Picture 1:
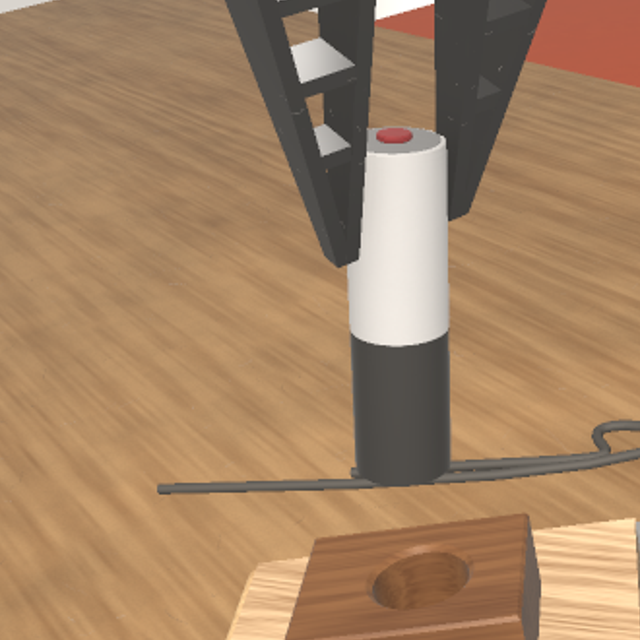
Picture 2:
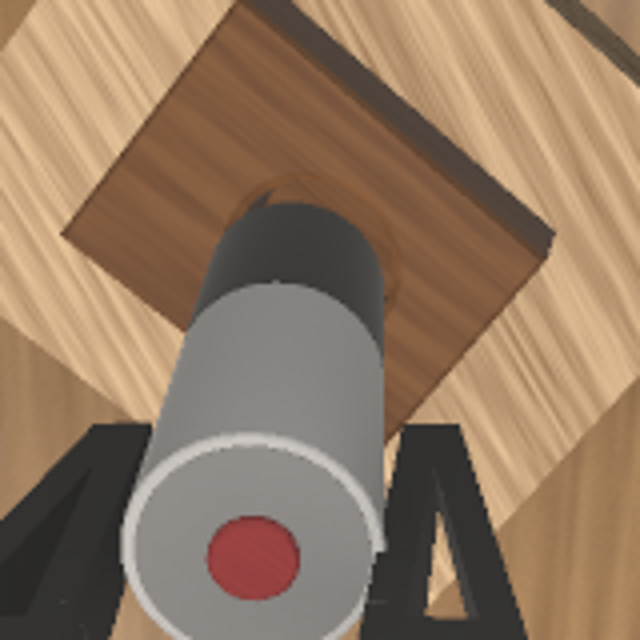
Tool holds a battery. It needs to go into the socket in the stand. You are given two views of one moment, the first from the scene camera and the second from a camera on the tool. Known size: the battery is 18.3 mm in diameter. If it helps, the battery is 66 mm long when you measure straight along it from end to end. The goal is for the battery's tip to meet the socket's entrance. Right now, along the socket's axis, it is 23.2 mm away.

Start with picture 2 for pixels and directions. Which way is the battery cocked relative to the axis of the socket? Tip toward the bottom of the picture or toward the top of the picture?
Up

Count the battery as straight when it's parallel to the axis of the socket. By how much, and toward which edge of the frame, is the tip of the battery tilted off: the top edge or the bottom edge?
4.5° toward the top edge

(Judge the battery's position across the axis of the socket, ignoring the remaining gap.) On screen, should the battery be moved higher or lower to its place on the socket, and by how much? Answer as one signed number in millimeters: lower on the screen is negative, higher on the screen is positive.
-2 mm

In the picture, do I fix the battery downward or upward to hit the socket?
Fix it downward in the picture.

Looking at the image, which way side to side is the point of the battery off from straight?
Left

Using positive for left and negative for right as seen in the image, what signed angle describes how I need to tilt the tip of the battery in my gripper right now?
-8.4°
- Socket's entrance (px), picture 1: (419, 575)
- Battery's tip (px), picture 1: (403, 464)
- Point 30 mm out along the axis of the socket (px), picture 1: (390, 444)
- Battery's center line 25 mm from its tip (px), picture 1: (400, 346)
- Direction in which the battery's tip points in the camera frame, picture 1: [-0.03, 0.93, 0.37]
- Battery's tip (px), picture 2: (296, 286)
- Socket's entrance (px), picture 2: (311, 263)
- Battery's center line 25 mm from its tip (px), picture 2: (284, 365)
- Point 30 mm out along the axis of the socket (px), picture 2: (255, 323)
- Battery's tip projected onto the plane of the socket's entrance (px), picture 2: (336, 244)
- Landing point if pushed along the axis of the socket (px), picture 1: (425, 564)
